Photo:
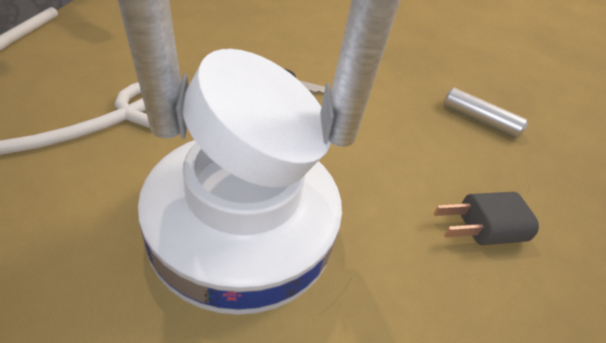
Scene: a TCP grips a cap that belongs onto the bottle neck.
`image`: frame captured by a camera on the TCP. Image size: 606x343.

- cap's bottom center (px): [250, 128]
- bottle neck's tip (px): [245, 164]
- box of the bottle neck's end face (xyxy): [185, 127, 302, 210]
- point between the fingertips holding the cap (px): [256, 125]
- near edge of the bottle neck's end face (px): [242, 210]
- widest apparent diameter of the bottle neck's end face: 118 px
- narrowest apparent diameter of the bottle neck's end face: 82 px
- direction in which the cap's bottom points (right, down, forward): [-0.54, 0.59, 0.60]
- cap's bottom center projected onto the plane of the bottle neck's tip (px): [249, 160]
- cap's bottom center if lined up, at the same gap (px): [247, 133]
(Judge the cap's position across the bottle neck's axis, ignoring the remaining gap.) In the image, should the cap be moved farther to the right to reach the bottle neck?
No
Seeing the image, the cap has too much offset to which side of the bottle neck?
The right
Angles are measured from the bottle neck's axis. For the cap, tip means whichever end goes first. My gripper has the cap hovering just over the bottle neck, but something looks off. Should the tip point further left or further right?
Further right.
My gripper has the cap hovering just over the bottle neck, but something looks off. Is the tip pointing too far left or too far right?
Too far left.
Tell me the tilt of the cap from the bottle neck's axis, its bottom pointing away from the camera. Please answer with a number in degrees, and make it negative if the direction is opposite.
2
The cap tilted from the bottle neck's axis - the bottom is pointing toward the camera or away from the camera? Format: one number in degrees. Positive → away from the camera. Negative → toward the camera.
2
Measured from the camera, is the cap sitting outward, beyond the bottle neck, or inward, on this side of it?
Outward
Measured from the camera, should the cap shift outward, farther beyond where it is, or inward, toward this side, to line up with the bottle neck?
Inward
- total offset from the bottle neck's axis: 3 mm
